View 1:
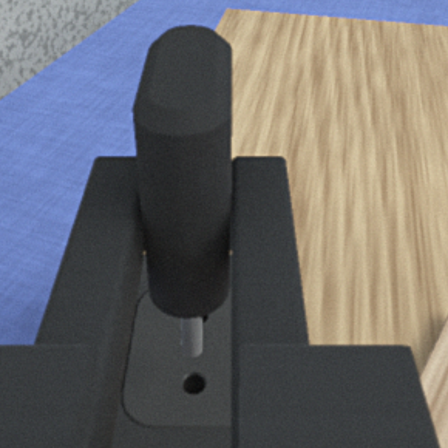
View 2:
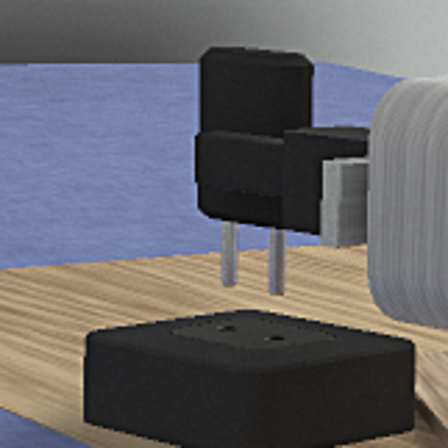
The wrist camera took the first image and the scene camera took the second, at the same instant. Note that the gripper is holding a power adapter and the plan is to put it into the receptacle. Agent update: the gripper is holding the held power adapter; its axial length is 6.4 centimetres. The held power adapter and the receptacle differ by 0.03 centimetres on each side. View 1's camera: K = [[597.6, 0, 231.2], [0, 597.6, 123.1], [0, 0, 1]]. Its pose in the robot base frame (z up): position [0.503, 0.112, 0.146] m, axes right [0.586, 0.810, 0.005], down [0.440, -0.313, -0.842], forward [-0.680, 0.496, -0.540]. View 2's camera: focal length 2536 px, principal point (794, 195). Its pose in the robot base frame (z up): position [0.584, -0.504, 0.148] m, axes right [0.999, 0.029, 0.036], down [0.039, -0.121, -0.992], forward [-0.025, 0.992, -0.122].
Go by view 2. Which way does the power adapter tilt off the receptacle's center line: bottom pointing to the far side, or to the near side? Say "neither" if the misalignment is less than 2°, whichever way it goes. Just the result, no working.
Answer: neither

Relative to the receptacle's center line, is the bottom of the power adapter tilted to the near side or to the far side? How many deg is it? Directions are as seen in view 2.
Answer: 0°

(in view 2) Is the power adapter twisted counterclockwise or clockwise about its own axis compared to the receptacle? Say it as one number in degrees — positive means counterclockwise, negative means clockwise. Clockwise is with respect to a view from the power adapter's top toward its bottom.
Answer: 0

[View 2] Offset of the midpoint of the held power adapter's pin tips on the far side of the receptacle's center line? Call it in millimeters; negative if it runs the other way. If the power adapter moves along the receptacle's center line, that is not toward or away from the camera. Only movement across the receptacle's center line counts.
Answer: 0

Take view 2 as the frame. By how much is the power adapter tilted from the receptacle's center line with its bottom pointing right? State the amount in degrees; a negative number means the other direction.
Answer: 0
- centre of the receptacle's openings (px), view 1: (196, 347)
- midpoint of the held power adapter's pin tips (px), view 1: (194, 314)
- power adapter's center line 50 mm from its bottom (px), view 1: (188, 130)
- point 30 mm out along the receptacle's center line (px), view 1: (192, 256)
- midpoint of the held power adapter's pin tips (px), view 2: (252, 289)
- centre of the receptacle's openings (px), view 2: (251, 333)
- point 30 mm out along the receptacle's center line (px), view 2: (252, 222)
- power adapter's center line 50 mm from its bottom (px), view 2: (255, 103)
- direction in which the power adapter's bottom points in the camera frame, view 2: [-0.04, 0.99, 0.12]
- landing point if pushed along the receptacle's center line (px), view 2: (252, 333)
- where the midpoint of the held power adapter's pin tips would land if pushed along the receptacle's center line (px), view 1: (196, 347)

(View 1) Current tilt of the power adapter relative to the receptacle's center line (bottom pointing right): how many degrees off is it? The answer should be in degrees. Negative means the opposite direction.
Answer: 0

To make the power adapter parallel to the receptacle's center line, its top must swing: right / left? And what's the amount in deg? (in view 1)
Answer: 0°
